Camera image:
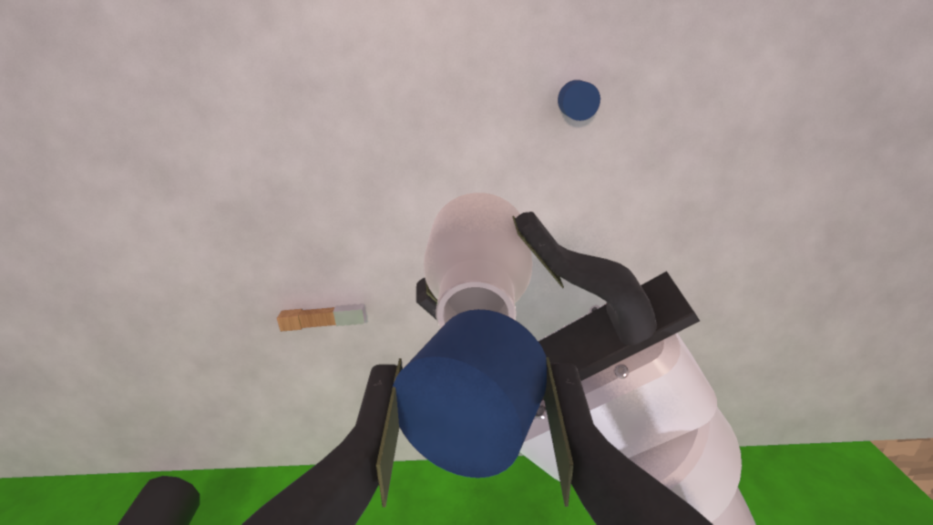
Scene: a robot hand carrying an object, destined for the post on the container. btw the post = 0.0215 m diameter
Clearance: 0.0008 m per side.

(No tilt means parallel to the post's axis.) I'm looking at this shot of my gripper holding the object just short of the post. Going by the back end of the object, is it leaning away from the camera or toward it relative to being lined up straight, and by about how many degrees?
Toward the camera, 5°
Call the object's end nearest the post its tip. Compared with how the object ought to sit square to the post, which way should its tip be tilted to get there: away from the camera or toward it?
Toward it
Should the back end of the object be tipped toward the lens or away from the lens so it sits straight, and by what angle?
Away from the lens, 5°
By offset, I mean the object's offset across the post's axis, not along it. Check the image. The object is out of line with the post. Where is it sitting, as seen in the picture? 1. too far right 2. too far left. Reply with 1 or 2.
1
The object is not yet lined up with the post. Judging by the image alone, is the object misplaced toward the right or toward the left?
Toward the right
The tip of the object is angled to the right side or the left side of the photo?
It is angled to the right side.
